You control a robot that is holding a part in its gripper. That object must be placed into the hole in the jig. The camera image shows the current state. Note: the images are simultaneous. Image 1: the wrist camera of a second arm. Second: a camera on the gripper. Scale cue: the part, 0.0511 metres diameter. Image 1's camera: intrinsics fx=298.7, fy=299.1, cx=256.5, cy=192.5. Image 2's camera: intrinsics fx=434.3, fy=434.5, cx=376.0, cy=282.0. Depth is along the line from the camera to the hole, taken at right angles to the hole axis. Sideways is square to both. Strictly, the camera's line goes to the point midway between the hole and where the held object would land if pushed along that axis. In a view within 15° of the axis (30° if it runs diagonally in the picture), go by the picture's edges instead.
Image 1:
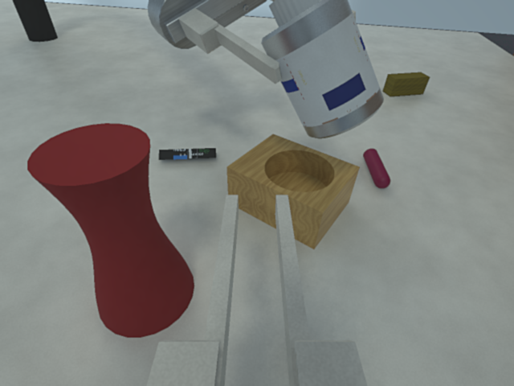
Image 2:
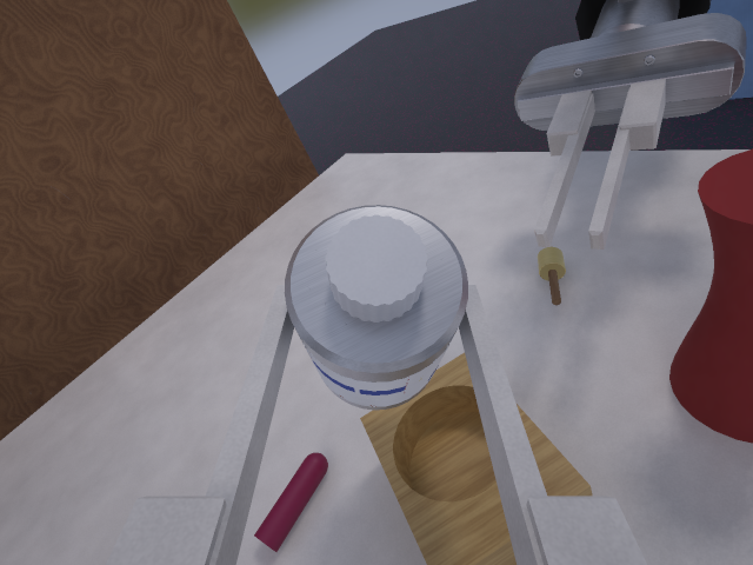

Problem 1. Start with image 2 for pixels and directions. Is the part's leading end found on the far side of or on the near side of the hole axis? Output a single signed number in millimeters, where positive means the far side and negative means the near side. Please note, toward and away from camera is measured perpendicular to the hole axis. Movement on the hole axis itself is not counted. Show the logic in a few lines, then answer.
Image 2: lower end at [376, 347], hole at [450, 437]
Image 1: lower end at [344, 118], hole at [299, 169]
Let g be the gap along the axis, d the offset away from image 2's camera, and s the offset to the right in image 2
s ≈ -8.4 mm
In image 2 it looks 44.3 mm out along the axis: 0.54 g + 0.84 d + 0.03 s = 44.3
In image 1 it looks 36.7 mm out along the axis: 0.81 g - 0.27 d - 0.52 s = 36.7
Solving: g = 47.4 mm, d = 22.5 mm
=> 22.5

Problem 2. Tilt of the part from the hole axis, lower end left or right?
left

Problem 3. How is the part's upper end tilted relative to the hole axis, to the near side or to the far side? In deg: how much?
near side, 33°

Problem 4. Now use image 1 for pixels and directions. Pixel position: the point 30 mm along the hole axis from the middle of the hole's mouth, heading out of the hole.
[304, 134]

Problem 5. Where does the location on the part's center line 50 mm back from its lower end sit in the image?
[311, 43]

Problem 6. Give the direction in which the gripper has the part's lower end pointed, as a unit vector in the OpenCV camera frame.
[0.50, 0.77, 0.40]

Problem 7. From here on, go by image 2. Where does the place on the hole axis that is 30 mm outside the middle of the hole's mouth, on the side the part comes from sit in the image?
[429, 398]

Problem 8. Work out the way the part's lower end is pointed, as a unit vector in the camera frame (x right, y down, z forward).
[0.00, 0.42, 0.91]

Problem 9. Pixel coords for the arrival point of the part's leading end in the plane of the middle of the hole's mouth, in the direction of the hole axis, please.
[413, 410]

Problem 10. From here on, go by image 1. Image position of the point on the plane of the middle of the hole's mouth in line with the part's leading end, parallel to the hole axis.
[330, 175]

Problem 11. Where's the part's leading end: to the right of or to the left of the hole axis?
right

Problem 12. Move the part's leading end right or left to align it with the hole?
left
